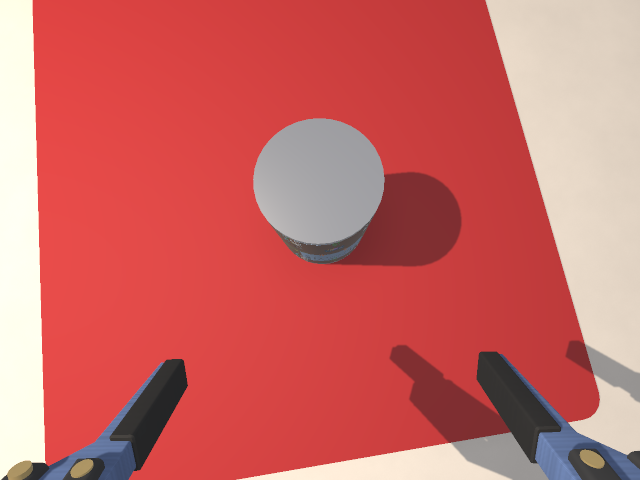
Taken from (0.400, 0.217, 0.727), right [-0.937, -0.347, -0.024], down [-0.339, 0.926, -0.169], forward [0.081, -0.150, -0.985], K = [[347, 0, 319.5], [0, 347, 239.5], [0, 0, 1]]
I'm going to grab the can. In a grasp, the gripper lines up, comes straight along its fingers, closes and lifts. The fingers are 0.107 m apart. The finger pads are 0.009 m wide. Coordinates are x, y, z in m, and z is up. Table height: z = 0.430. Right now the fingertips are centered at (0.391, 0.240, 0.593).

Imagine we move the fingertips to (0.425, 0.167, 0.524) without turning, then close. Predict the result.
It's held firmly, and lifts cleanly.

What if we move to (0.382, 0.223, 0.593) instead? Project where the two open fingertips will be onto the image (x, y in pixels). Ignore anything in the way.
(225, 337) and (512, 330)

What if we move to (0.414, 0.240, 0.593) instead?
(132, 350) and (417, 343)
